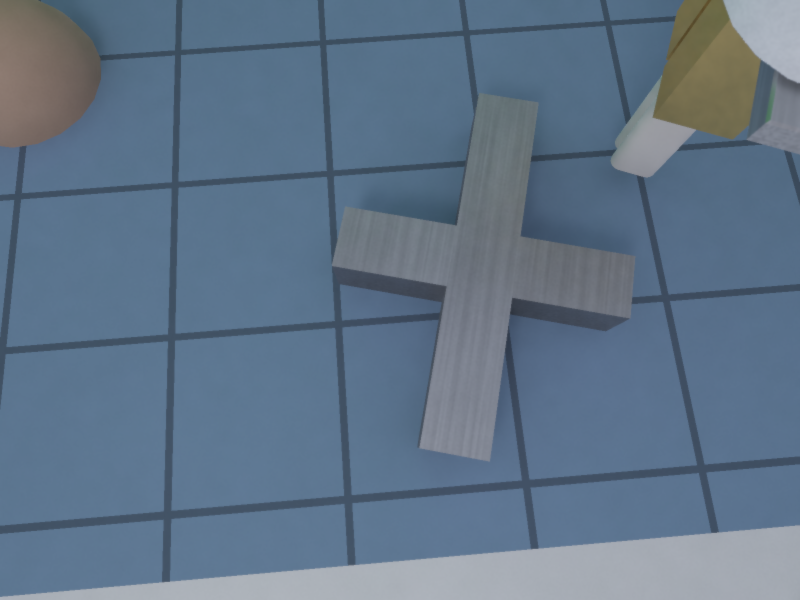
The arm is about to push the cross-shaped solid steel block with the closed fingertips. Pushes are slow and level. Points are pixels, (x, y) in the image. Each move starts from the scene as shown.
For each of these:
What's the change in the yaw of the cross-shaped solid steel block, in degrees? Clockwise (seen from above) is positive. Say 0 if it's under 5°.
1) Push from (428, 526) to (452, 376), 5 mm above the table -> 0
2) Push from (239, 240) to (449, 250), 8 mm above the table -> 11
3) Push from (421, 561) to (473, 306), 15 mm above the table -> 0
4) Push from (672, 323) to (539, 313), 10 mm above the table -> 12
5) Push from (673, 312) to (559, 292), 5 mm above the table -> 0
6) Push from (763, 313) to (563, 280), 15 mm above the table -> 0
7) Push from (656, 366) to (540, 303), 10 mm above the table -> -11
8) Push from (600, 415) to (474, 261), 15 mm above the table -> 0
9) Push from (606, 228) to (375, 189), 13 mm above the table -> -46
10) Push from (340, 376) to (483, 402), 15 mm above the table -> -21
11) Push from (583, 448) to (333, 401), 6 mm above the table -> 42
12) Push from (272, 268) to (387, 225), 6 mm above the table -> 16
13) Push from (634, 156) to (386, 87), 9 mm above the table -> -33
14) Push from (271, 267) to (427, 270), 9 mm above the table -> 0
